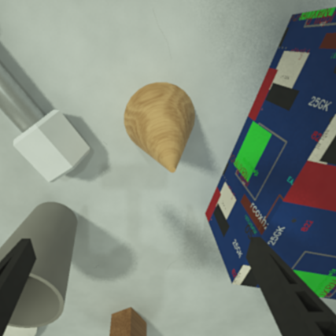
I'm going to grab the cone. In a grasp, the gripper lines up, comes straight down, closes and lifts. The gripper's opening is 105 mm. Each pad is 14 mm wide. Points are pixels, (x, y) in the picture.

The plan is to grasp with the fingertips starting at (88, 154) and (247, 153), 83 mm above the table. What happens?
It's held firmly, and lifts cleanly.
